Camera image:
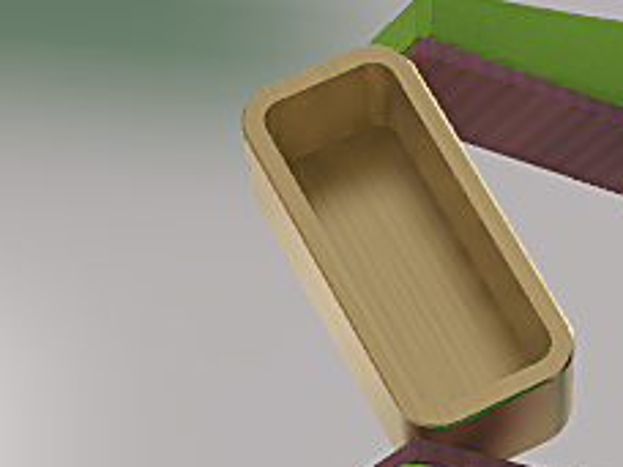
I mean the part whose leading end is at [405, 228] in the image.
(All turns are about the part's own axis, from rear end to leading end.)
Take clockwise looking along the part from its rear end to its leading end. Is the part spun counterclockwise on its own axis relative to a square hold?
no
